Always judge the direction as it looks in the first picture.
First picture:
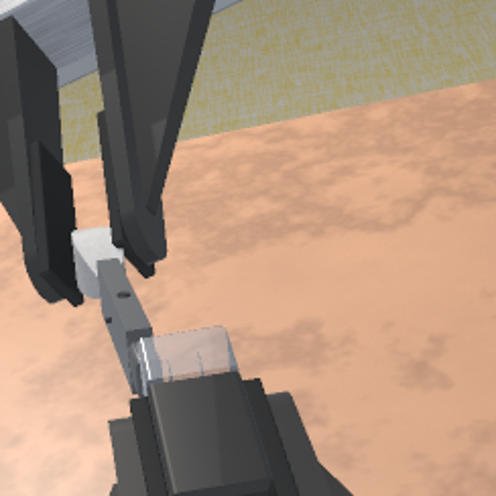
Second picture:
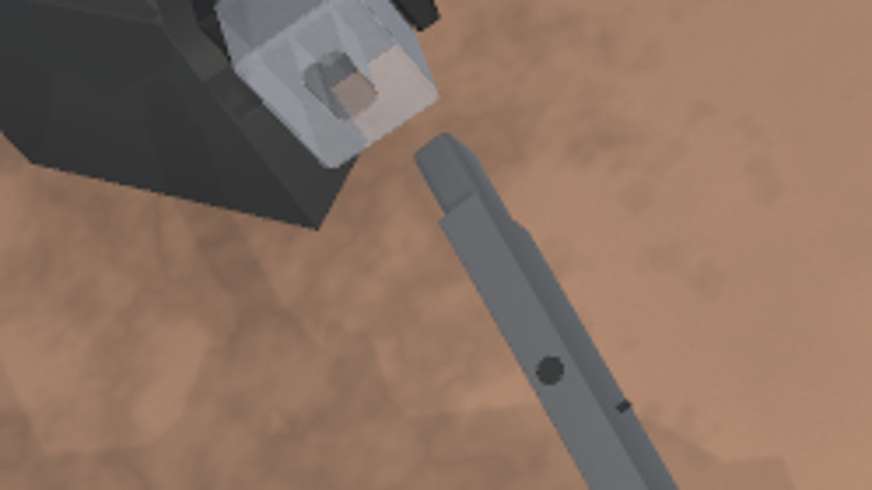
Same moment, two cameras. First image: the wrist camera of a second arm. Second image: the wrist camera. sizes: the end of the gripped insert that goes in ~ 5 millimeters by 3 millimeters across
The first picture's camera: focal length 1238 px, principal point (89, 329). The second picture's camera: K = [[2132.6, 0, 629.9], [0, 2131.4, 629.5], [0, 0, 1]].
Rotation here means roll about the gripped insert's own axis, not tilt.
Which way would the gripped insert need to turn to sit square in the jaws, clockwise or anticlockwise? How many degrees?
anticlockwise, 22 degrees
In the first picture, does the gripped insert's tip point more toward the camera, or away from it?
toward
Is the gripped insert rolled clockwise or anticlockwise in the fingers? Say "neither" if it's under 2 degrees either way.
clockwise
